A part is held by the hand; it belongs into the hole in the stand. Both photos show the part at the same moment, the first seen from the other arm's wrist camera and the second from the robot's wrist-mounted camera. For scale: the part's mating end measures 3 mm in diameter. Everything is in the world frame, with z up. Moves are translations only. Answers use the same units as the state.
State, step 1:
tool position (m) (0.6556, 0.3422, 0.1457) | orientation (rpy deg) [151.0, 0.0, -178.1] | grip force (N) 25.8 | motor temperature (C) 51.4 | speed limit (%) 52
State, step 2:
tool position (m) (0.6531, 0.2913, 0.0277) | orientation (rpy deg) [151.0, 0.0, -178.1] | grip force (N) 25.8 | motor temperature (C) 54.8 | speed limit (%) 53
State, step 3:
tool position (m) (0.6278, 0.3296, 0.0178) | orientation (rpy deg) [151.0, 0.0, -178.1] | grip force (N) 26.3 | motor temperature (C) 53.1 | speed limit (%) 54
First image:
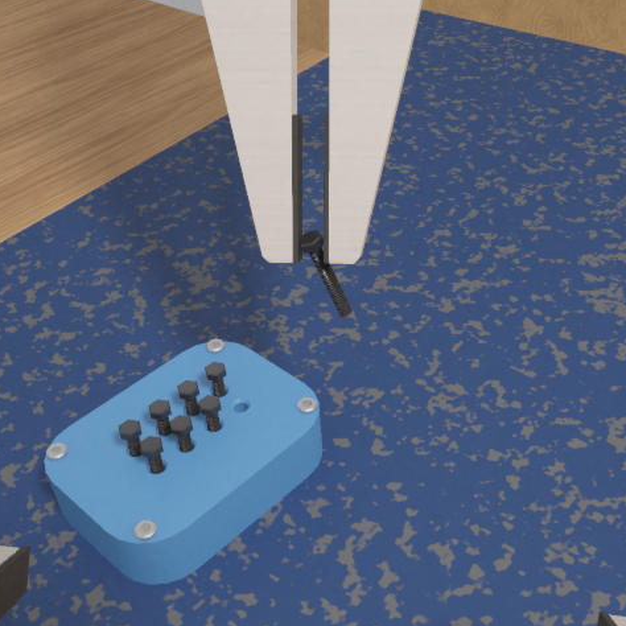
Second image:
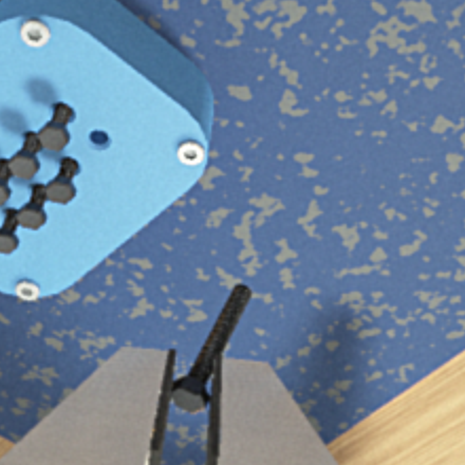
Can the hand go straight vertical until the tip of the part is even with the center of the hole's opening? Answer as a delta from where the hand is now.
(0.0000, 0.0000, -0.0303)
